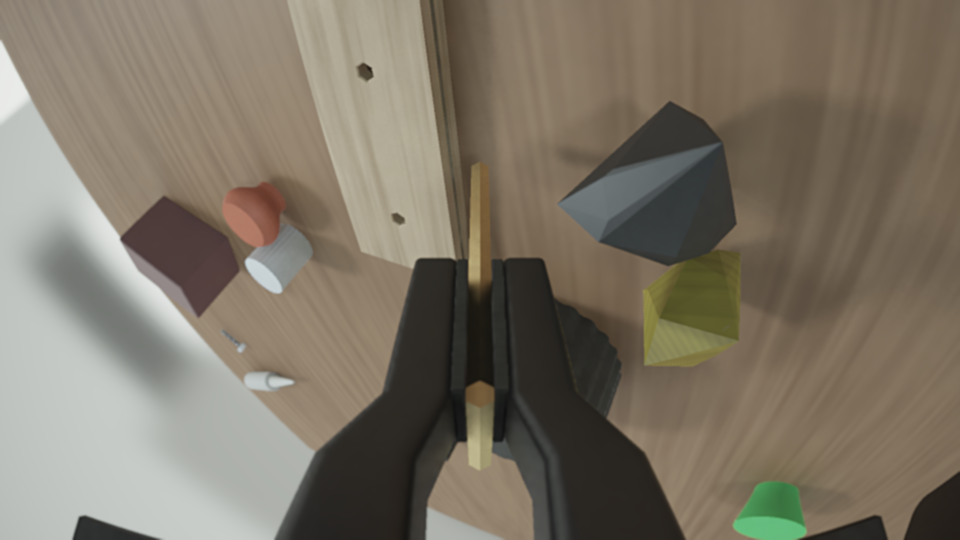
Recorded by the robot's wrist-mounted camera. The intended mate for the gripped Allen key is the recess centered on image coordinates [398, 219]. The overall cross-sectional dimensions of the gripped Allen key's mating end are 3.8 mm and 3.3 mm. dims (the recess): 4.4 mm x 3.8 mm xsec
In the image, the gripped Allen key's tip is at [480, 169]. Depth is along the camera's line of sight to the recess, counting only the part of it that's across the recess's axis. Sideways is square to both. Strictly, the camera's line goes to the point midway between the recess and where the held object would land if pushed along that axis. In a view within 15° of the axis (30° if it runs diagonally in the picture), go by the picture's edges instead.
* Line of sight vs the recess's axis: 55°
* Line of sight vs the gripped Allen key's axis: 33°
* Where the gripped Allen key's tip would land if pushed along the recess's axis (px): [485, 162]
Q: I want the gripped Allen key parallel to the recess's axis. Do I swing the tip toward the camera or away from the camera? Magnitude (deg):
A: Toward, 19°
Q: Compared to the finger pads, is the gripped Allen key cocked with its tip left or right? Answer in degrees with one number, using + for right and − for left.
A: 0
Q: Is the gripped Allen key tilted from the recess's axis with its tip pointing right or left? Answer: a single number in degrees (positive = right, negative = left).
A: -18
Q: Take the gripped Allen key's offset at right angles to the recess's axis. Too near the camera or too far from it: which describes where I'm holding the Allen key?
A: Too near the camera.
